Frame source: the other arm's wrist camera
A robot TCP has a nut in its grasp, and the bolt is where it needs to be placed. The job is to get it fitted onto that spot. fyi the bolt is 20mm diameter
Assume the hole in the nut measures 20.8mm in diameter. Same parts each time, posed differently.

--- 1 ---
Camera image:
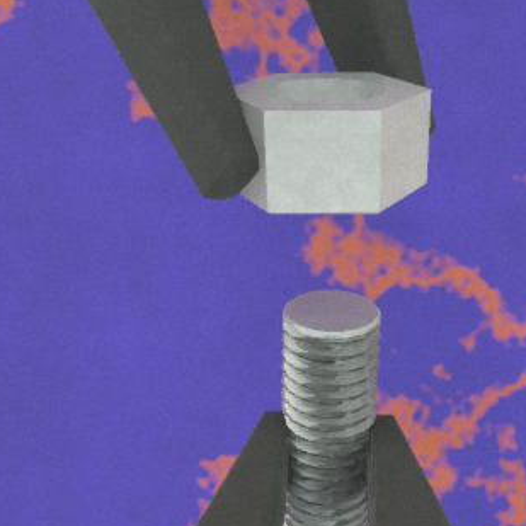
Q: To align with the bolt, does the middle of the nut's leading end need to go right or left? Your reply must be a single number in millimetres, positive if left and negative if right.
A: -2
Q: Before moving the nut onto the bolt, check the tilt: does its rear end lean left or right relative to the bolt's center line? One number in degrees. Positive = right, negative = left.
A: -2
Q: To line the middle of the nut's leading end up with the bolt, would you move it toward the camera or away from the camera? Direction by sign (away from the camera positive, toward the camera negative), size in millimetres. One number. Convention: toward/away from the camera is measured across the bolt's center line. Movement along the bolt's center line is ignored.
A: -2
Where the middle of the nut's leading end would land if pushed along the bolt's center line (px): x=323, y=304

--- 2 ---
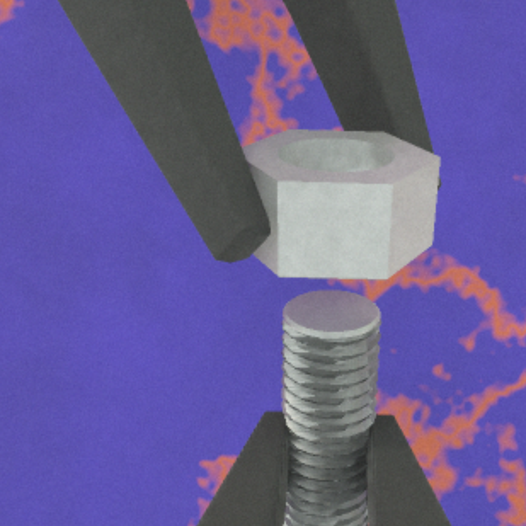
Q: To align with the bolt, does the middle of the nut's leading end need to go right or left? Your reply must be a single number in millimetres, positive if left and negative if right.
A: 0
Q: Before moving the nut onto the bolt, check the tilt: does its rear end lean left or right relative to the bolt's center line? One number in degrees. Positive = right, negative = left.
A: 0
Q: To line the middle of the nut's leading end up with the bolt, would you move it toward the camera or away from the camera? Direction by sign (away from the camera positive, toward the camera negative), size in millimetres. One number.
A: 0
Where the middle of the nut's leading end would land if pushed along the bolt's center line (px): x=331, y=309

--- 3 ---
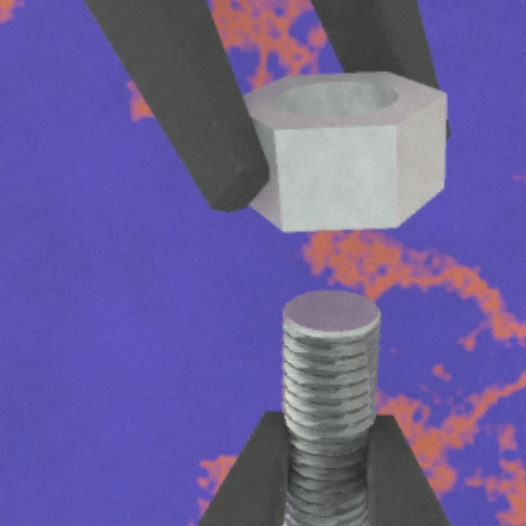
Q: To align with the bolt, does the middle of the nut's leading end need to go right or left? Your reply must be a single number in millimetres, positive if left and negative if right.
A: 1
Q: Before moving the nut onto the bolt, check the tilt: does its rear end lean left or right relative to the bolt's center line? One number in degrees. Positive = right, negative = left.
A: -4
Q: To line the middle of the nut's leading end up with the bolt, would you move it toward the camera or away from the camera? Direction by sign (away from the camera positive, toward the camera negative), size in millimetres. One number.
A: 2
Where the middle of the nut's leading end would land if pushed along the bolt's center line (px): x=336, y=315

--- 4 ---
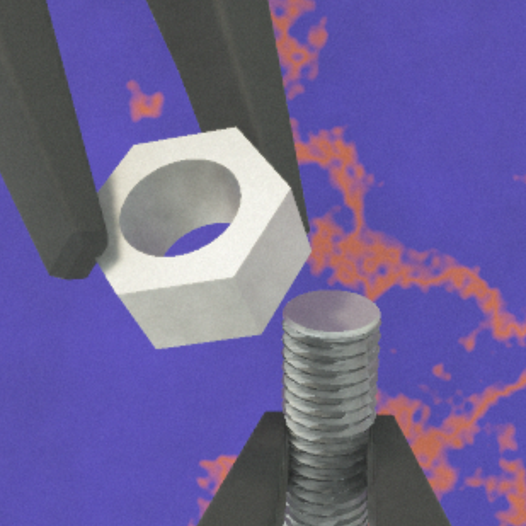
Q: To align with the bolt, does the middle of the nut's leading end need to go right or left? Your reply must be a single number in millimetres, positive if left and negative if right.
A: -22
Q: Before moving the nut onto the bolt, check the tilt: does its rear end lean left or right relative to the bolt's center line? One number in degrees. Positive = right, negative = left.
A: -14
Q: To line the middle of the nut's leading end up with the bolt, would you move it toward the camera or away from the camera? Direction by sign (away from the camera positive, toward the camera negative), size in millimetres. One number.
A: 6
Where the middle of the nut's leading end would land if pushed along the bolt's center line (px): x=214, y=324

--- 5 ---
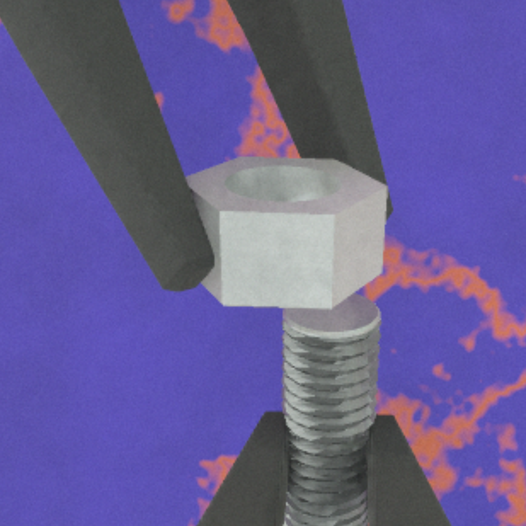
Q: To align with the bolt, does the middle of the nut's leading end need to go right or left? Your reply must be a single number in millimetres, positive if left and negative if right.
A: -9
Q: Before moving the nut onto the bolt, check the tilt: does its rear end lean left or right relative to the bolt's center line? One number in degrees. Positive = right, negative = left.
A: 0
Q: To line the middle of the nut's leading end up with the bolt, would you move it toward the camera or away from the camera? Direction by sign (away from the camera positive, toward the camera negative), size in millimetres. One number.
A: 2
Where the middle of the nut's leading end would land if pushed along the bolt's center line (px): x=283, y=314

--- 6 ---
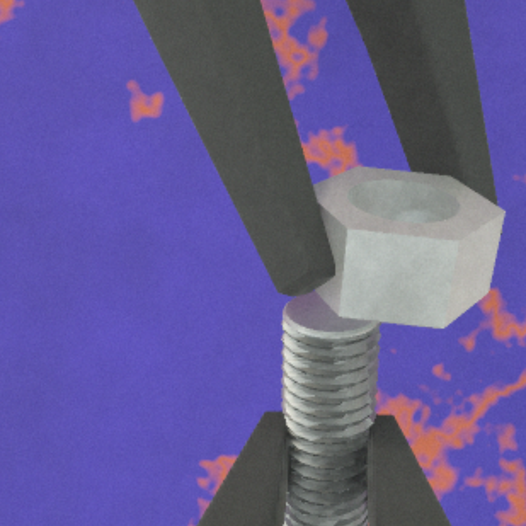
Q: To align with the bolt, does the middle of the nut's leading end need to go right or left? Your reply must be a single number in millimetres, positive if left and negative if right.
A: 12
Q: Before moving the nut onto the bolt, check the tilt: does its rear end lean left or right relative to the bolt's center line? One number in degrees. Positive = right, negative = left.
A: 3
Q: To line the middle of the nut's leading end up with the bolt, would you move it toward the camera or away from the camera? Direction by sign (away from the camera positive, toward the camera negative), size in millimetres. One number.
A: -1
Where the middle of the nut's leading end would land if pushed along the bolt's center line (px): x=390, y=310

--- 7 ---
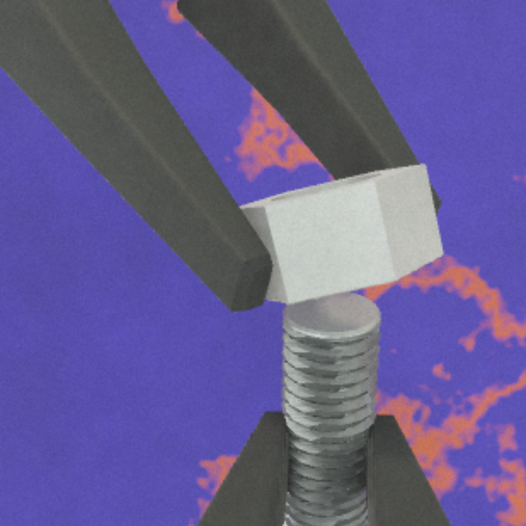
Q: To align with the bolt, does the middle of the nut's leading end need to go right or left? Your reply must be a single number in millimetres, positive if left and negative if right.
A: 3
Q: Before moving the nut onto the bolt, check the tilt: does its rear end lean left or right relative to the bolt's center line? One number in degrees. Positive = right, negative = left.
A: -15
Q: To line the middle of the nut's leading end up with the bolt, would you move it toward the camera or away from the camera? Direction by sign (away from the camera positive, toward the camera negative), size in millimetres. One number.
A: 3
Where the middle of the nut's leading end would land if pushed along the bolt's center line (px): x=344, y=317

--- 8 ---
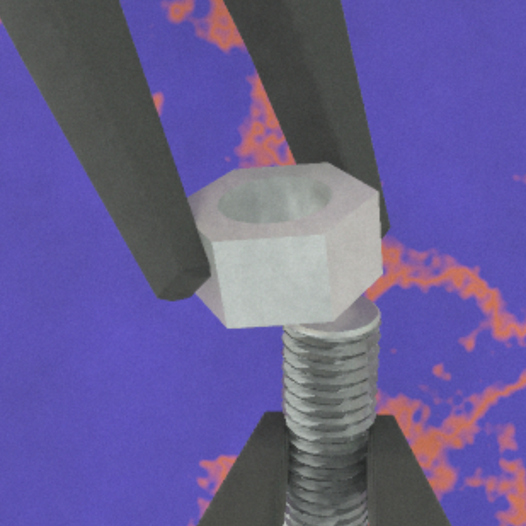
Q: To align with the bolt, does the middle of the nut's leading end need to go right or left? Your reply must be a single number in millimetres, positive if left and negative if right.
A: -9
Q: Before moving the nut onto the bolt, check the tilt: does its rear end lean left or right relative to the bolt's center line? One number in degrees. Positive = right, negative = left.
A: -6
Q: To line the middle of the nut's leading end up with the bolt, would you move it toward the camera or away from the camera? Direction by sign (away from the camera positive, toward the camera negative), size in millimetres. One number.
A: 1
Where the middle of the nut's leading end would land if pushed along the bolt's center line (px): x=285, y=311
